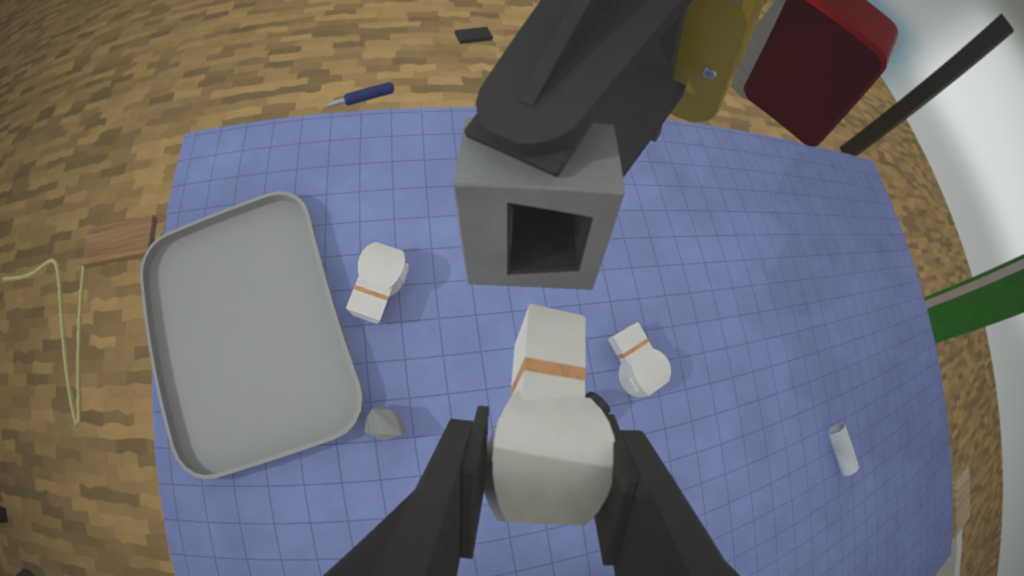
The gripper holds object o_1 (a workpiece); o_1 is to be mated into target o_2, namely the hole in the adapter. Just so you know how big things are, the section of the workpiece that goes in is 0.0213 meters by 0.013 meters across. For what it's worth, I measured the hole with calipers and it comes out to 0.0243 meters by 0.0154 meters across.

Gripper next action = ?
Roll the workpiece 7° counterclockwise, as seen from its back end. Shift the workpiece 17.1 mm closer to the camera. Then guide it straight in.

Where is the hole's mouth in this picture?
[546, 244]

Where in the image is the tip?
[548, 327]

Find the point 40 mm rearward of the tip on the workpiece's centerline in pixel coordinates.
[538, 503]

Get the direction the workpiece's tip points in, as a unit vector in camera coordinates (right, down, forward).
[0.08, -0.86, 0.51]

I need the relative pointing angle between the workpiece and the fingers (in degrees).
49°

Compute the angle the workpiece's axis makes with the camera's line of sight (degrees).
64°

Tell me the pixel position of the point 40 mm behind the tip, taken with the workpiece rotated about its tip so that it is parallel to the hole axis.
[545, 504]

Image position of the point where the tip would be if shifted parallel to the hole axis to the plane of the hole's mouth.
[549, 285]

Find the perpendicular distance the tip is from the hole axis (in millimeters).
17.2 mm

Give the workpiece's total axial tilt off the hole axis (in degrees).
2°
